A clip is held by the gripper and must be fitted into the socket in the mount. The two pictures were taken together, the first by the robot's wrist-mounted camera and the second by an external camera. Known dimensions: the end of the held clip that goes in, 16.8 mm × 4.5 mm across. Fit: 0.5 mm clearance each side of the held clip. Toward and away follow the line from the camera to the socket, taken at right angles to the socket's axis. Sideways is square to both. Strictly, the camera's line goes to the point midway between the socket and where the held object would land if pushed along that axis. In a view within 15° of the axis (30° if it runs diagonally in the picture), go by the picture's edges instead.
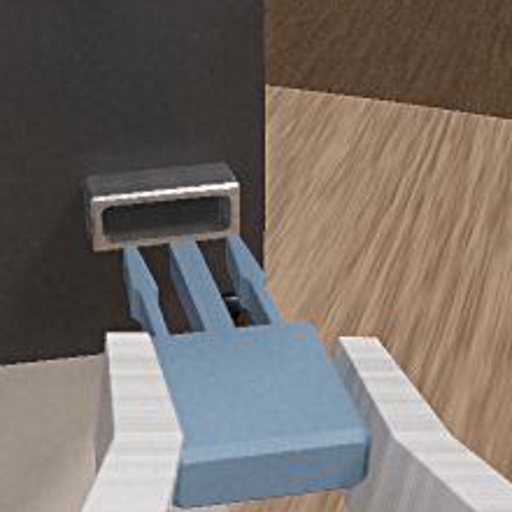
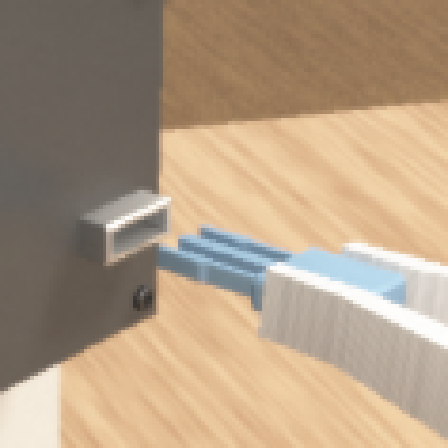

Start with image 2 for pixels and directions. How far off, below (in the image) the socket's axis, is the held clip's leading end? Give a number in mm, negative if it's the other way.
0.2

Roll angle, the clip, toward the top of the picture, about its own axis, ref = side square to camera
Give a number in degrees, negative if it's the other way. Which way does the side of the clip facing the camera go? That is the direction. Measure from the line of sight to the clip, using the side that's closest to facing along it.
-27

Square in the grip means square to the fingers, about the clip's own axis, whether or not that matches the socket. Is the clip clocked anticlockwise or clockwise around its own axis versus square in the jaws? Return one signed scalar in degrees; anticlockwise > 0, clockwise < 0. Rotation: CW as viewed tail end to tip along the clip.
8
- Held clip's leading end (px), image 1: (181,255)
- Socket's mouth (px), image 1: (167,218)
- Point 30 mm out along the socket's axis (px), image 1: (217,334)
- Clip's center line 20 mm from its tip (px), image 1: (216,337)
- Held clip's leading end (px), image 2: (181,246)
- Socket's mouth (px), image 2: (140,231)
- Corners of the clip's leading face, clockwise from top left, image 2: (157,246), (204,224), (204,245), (157,268)
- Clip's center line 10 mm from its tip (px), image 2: (222,259)
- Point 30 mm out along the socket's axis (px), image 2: (264,271)
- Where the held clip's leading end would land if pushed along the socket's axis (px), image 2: (139,232)
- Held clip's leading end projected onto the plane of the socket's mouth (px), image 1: (165,219)
